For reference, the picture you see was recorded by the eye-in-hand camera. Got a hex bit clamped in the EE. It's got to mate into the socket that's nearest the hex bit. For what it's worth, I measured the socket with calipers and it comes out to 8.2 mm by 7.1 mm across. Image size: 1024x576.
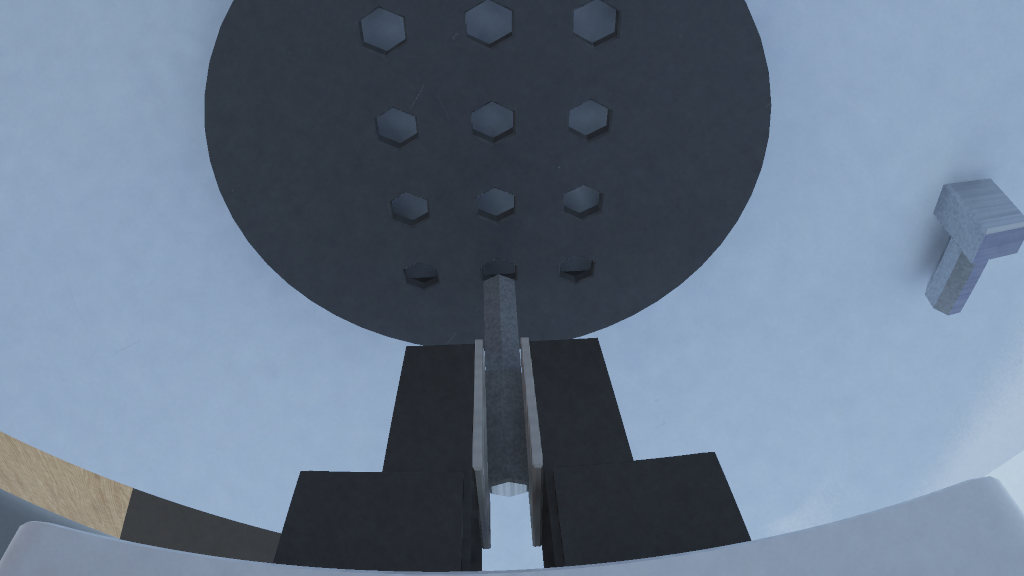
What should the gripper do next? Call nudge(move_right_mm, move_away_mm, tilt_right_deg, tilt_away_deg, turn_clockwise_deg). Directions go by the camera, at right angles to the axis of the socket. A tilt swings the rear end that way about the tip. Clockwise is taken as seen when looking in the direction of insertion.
nudge(0.0, -0.2, 0, 0, 0)
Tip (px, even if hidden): [499, 285]
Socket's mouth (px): [498, 273]
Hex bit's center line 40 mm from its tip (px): [507, 460]
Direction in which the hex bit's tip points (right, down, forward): [-0.05, -0.72, 0.69]
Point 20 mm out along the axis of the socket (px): [502, 347]
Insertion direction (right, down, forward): [-0.05, -0.72, 0.69]
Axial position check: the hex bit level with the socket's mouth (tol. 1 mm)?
No
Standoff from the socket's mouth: 3 mm
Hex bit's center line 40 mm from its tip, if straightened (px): [507, 460]
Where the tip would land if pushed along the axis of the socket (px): [498, 274]
